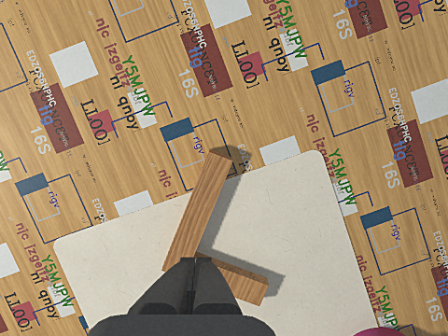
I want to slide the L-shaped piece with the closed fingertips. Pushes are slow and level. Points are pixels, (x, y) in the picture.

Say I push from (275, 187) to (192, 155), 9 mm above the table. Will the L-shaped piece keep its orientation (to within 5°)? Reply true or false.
false
